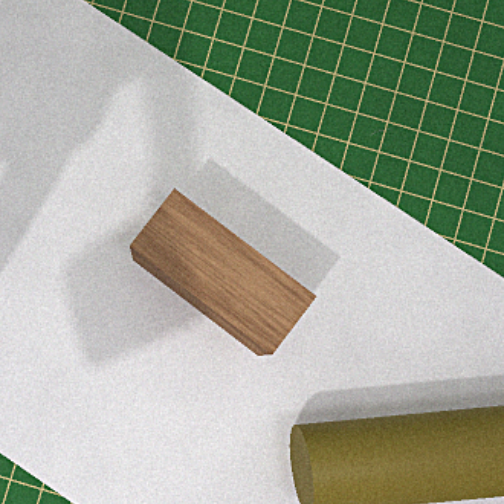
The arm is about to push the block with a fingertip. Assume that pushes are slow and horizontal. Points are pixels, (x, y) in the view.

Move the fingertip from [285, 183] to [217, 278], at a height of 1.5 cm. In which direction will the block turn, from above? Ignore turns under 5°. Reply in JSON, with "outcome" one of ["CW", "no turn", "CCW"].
{"outcome": "no turn"}
